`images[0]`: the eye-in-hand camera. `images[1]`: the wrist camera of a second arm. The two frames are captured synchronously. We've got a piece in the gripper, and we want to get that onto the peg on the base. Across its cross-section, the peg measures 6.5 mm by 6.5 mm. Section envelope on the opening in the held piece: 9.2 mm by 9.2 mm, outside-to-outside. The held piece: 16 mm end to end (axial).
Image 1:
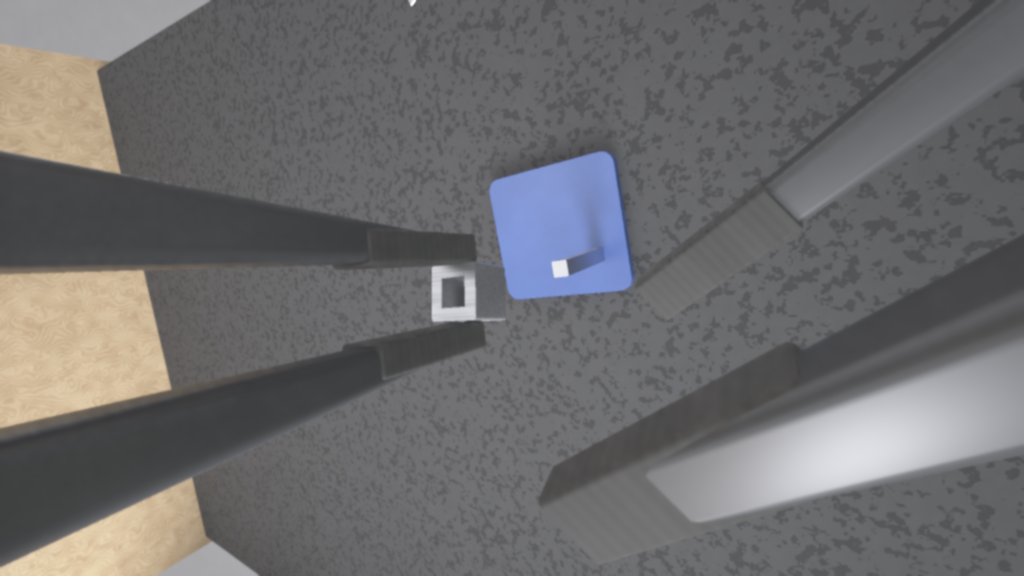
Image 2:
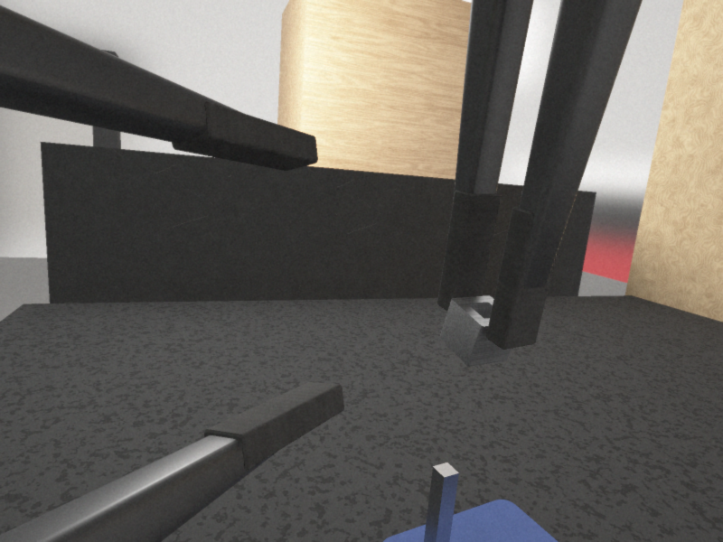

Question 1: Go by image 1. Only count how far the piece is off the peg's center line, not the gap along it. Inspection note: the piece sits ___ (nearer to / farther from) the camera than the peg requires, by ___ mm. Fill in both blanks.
Farther from, 5 mm

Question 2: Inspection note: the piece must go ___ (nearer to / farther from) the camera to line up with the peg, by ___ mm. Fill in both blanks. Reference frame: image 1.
Nearer to, 5 mm

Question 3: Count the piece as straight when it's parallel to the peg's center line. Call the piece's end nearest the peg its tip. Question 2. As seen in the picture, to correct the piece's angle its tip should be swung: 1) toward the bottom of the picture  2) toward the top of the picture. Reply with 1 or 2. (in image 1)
2
